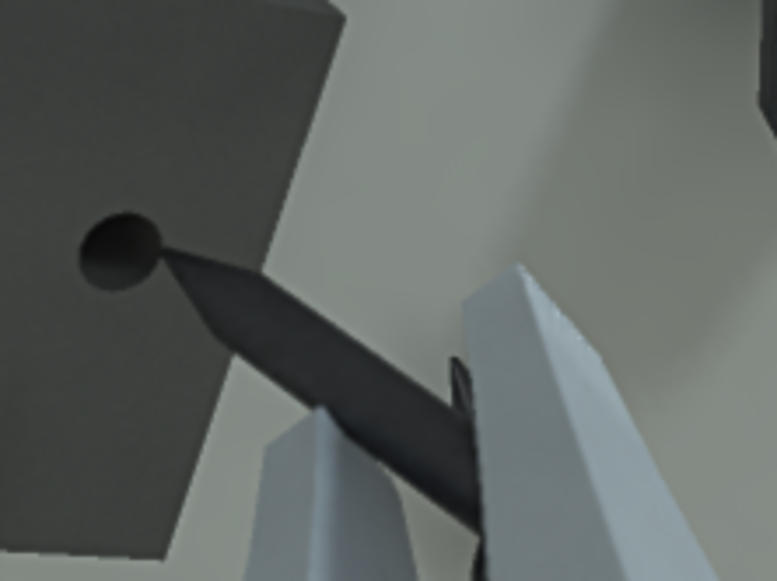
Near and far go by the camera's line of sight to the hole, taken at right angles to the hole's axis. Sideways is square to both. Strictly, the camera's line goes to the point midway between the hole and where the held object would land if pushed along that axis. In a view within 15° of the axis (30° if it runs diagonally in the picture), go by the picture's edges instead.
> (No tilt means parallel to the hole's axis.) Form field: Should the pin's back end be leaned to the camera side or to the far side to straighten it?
The back end should be leaned 15.4° to the camera side.
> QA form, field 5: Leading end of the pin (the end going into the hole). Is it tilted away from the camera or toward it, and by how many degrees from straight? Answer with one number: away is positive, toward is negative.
-15.4°
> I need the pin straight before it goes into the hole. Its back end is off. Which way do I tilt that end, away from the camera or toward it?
Toward the camera.
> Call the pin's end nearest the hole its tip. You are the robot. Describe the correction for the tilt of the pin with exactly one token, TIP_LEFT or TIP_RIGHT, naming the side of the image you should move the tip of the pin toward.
TIP_RIGHT
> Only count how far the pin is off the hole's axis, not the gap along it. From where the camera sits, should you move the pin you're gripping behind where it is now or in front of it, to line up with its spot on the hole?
Behind
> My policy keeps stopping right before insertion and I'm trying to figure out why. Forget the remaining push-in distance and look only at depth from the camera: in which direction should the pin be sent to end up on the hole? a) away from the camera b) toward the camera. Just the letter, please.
a
